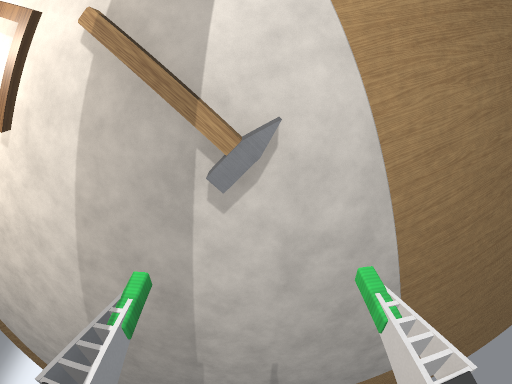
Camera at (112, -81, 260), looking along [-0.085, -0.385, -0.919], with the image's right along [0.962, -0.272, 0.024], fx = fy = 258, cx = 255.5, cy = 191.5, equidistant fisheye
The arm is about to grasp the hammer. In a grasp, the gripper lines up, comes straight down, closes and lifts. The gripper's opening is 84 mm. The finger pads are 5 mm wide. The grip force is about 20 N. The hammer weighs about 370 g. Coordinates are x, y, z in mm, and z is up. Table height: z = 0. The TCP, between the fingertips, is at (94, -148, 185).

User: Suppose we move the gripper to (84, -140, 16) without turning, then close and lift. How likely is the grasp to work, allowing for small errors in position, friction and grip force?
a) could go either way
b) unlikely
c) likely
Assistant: a
